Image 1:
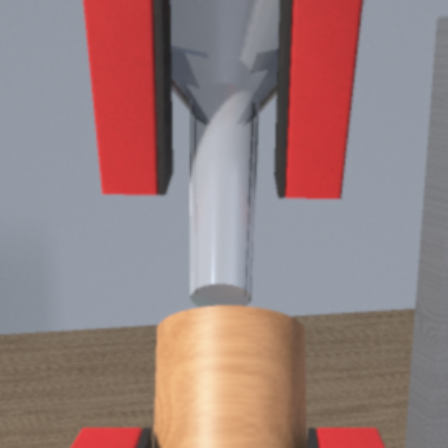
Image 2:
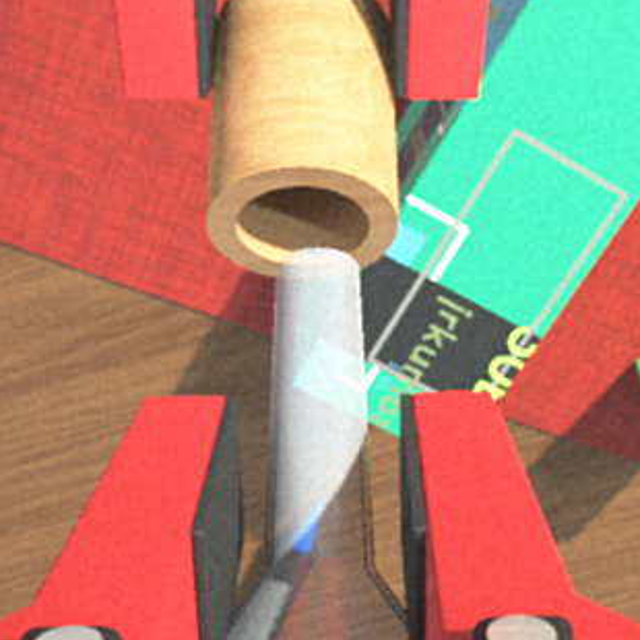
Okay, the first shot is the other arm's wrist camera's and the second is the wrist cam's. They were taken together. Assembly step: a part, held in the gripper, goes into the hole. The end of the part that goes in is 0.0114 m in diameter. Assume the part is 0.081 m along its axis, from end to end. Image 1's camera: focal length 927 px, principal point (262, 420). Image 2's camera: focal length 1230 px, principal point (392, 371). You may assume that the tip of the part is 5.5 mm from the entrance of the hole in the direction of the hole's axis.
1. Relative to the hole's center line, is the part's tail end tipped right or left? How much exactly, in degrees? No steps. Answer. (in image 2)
0 degrees
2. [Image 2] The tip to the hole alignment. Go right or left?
Left
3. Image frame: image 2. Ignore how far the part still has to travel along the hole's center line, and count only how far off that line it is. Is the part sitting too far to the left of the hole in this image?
No
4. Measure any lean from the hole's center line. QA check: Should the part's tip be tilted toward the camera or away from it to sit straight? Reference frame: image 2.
The tip should be tilted 5° away from the camera.
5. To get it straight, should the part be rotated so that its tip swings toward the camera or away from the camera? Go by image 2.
Away from the camera
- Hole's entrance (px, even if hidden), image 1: (231, 332)
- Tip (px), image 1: (221, 298)
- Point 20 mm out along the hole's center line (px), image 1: (232, 209)
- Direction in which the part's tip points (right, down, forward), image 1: [0.00, 0.94, -0.34]
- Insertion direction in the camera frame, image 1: [0.00, 0.97, -0.25]
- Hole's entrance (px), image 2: (303, 227)
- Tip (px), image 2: (317, 268)
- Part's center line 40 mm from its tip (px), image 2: (319, 624)
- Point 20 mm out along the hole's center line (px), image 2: (302, 381)
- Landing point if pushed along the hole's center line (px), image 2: (317, 227)
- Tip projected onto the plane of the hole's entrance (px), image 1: (220, 332)
